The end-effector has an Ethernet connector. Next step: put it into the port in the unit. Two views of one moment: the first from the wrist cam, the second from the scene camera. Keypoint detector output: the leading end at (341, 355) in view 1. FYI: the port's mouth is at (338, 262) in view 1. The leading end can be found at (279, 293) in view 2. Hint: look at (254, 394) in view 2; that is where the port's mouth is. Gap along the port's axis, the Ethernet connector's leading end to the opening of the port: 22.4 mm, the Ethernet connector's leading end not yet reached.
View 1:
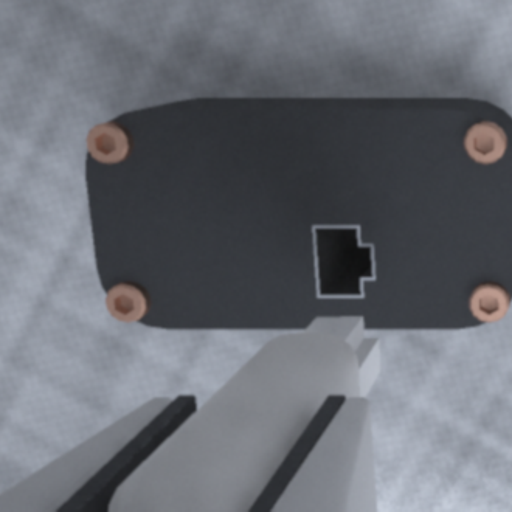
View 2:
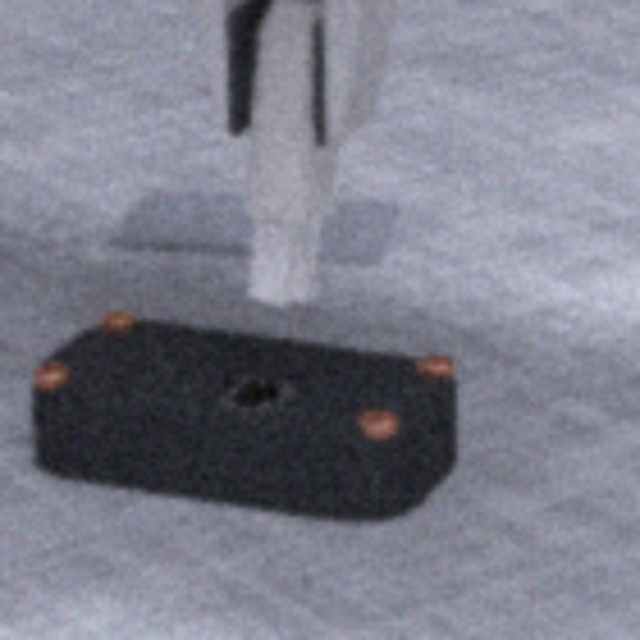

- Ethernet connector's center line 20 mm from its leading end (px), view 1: (297, 416)
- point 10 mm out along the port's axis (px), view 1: (316, 282)
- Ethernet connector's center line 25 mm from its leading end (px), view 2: (292, 155)
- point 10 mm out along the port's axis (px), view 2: (253, 341)
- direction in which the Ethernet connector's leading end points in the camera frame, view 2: [-0.10, 0.97, 0.22]
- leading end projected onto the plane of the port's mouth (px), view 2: (281, 413)
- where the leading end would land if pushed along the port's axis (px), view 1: (385, 297)
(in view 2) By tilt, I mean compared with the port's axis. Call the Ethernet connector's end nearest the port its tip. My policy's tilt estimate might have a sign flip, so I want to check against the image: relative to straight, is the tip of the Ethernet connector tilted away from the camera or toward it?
The tip is tilted toward the camera.
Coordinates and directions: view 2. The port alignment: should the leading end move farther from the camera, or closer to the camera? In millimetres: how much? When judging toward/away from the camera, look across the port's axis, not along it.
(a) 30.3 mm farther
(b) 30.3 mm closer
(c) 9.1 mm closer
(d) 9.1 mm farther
d
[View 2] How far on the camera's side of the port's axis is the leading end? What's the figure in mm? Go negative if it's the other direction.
9.1
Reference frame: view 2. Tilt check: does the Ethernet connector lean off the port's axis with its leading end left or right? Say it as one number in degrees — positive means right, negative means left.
-5.9
